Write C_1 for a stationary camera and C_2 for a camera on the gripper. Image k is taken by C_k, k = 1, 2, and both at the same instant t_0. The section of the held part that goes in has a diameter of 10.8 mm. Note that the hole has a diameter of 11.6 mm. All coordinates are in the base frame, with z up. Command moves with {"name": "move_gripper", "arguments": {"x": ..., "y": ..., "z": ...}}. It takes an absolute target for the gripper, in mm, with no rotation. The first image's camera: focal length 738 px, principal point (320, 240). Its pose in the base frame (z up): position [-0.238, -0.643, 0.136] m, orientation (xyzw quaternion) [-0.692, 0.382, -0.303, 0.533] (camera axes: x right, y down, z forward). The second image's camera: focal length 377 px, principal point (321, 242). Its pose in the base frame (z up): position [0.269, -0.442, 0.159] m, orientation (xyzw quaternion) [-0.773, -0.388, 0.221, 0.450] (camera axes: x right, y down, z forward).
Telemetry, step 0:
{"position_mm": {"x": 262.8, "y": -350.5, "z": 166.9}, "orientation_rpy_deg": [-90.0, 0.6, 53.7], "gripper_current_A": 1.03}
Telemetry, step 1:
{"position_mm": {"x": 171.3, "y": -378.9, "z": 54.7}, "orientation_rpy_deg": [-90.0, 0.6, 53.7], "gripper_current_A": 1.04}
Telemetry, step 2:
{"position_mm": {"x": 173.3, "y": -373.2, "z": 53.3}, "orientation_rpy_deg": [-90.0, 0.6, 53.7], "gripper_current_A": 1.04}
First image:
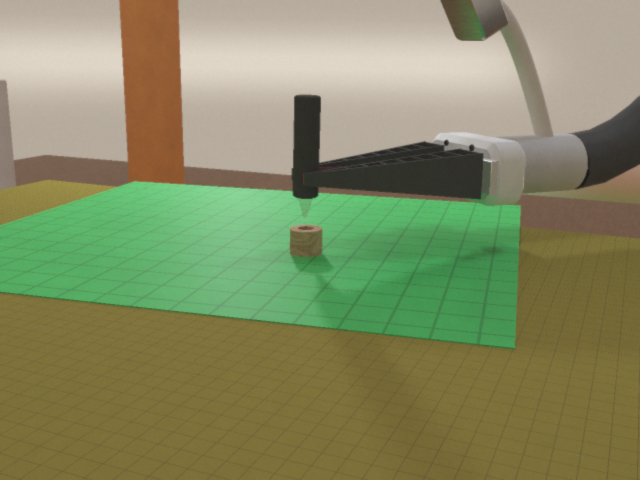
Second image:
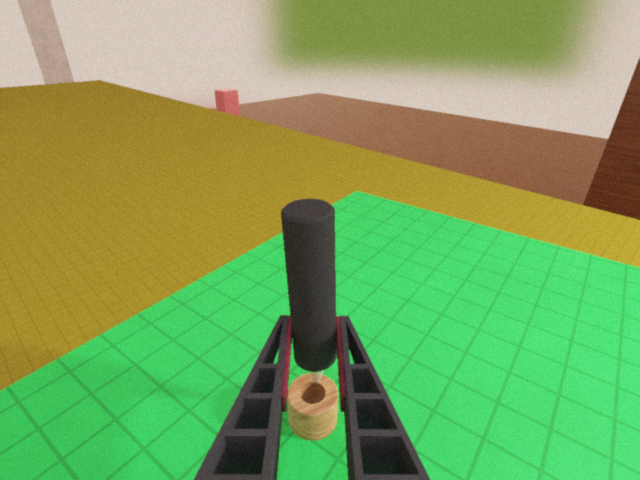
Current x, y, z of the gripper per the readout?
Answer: {"x": 173.3, "y": -373.2, "z": 53.3}
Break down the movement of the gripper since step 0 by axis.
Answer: {"x": -89.5, "y": -22.7, "z": -113.6}
